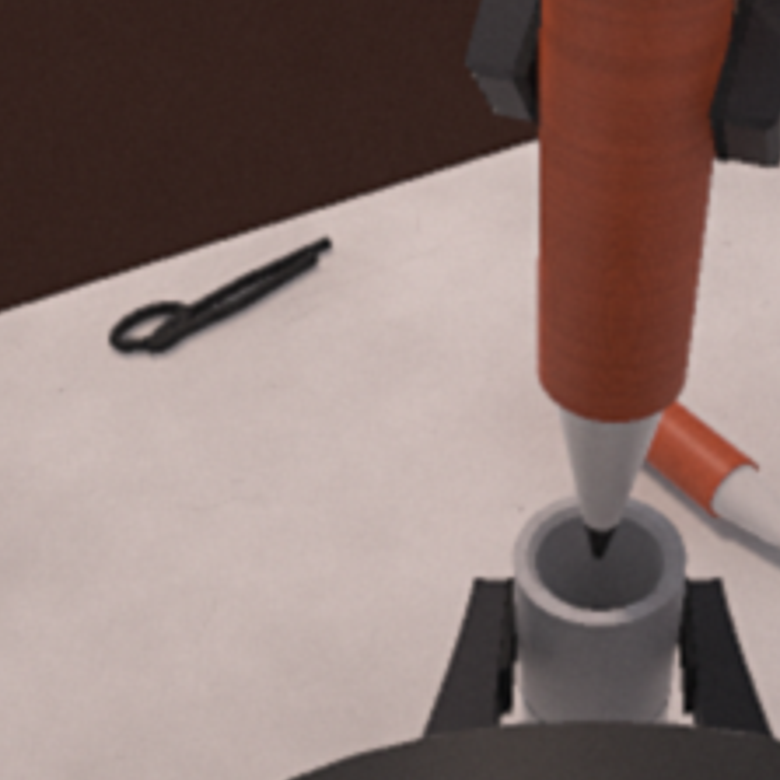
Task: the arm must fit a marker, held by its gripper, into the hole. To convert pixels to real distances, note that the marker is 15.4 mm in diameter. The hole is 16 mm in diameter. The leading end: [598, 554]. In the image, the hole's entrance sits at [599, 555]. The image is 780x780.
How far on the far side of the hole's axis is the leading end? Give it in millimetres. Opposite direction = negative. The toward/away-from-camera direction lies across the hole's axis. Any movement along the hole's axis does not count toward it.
+0.1

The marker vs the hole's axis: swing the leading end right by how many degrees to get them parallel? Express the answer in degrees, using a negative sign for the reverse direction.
+1

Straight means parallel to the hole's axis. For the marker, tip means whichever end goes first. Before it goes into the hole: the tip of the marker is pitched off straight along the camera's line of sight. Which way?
Away from the lens

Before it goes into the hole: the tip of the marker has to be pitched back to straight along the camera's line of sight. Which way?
Toward the lens
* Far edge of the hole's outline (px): [601, 508]

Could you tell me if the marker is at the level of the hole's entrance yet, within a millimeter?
Yes
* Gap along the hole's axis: 0.2 mm
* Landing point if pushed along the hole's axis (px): [598, 555]
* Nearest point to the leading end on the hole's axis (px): [599, 554]
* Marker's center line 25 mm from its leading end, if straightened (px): [602, 407]
